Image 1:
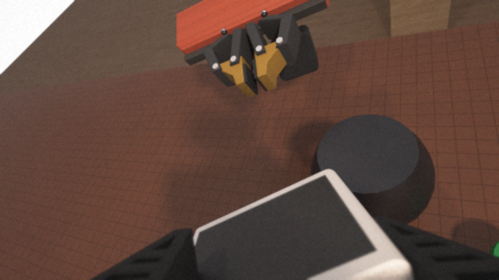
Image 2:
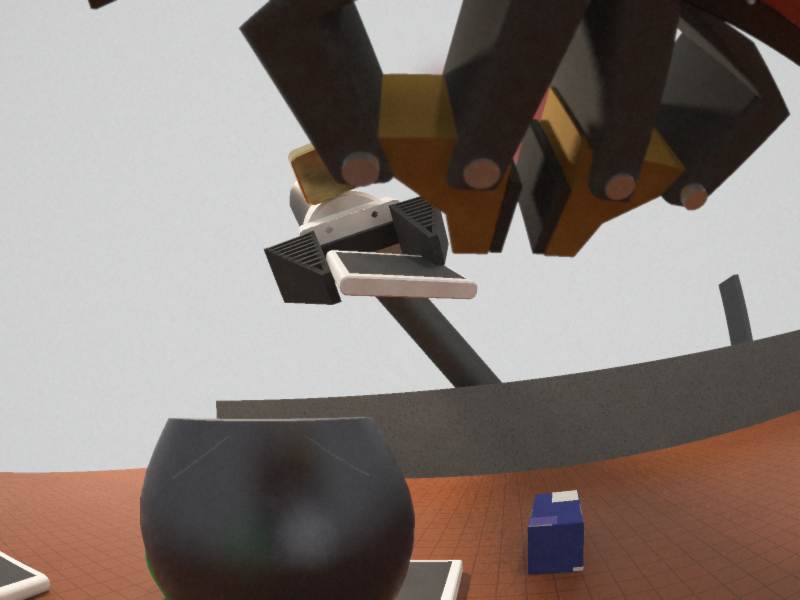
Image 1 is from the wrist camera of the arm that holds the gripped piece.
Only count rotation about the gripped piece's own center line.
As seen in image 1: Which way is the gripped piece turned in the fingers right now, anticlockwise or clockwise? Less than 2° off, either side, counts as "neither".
Anticlockwise

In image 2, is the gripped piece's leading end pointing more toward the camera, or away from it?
Toward

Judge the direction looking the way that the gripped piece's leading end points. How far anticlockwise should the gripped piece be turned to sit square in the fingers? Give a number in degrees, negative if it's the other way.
-23

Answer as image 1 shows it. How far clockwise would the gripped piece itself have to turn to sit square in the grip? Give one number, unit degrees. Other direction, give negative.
+23

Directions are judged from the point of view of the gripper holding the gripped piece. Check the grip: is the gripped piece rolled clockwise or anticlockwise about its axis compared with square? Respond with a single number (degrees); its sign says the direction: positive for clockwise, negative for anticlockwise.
-23
